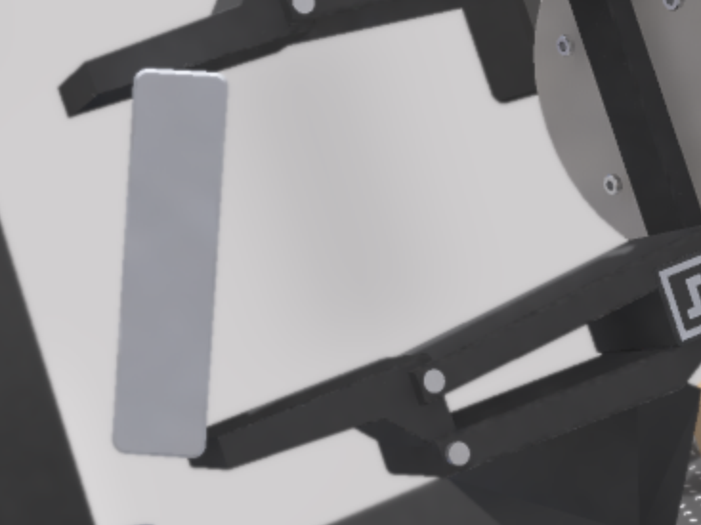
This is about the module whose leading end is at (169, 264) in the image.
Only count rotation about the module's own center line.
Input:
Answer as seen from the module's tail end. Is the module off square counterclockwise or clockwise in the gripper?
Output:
counterclockwise

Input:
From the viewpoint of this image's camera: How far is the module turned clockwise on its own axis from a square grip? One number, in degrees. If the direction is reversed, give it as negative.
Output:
23
